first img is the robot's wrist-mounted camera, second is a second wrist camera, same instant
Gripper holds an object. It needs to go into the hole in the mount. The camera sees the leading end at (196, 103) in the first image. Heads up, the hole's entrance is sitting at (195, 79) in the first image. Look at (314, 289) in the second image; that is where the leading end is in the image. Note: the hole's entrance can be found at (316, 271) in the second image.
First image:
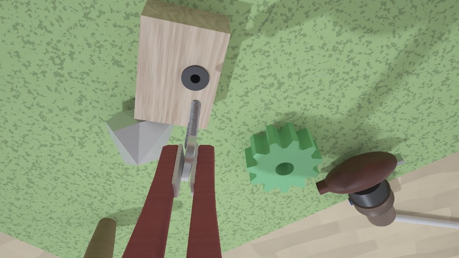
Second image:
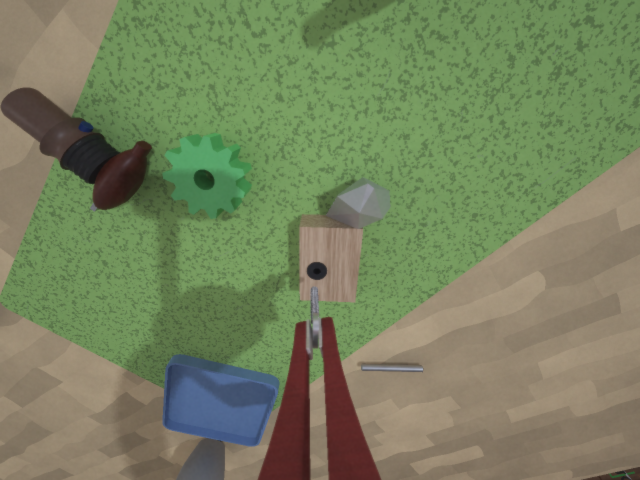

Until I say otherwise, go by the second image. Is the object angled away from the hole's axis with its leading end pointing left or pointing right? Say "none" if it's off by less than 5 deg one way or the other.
none
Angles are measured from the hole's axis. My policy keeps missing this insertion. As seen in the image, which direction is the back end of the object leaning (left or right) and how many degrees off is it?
Right, 3 degrees
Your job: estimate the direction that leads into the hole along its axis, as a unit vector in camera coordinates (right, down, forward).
[0.04, -0.45, 0.89]
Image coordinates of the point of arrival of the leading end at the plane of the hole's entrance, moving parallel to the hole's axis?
(315, 271)
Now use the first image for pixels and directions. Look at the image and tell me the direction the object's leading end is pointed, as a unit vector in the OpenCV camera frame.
[0.00, -0.64, 0.77]
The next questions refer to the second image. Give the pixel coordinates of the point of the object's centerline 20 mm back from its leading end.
(314, 309)
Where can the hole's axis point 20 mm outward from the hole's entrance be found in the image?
(316, 287)
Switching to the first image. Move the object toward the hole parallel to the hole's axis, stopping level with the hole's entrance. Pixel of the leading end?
(197, 79)
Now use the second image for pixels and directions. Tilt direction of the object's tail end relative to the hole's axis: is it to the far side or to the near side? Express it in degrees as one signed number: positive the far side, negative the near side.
-1
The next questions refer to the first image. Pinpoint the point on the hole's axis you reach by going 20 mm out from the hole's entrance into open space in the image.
(194, 100)
